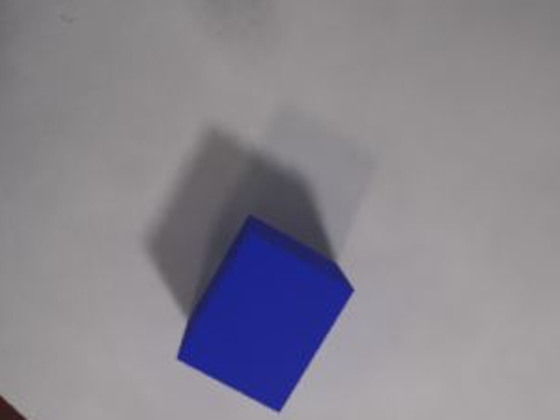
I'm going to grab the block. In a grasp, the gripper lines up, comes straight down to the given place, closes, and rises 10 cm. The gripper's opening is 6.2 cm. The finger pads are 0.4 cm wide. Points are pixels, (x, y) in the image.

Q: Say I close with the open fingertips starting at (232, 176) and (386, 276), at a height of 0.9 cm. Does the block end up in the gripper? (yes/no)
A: no
